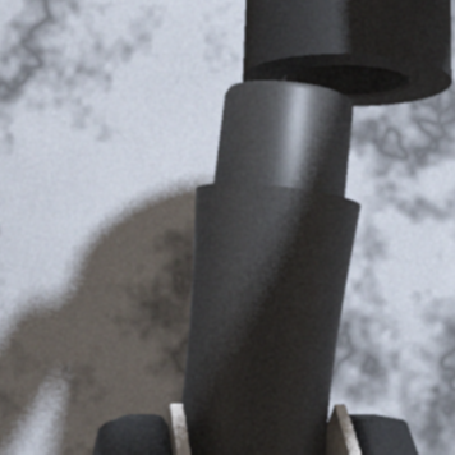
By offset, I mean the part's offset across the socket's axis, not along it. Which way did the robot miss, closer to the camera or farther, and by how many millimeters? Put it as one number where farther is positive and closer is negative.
-7.2 mm
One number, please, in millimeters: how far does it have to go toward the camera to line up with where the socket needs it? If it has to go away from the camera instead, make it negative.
-7.2 mm
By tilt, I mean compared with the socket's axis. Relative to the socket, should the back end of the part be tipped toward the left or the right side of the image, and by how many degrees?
Toward the right side, 4.7 degrees
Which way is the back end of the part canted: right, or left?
It's canted left.
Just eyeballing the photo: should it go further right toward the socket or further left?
It should go further right.
